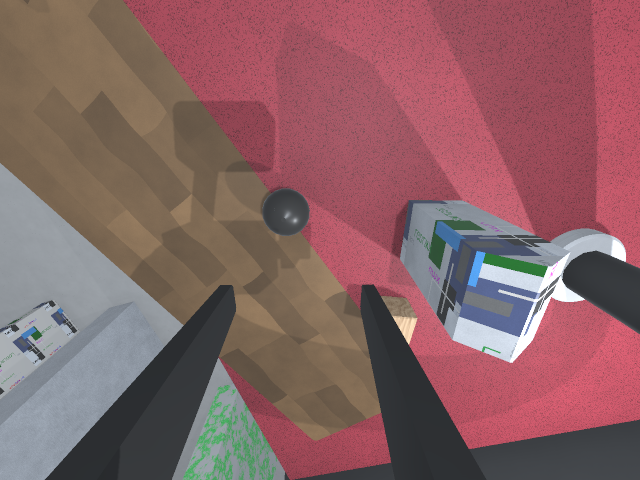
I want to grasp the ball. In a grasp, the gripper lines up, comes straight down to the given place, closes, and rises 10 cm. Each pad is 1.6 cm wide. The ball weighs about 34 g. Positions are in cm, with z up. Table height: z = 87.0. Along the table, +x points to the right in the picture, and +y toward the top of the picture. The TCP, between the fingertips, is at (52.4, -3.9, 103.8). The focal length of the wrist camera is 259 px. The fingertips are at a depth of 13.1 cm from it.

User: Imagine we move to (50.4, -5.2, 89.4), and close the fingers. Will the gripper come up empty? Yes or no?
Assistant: No

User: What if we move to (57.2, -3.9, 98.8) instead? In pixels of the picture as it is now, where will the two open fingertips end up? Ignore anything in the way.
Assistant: (325, 253) and (418, 253)

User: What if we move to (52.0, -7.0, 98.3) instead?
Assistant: (255, 288) and (341, 288)

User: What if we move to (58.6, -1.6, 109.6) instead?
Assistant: (394, 353) and (632, 351)

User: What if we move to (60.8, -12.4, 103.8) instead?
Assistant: (383, 408) and (483, 407)
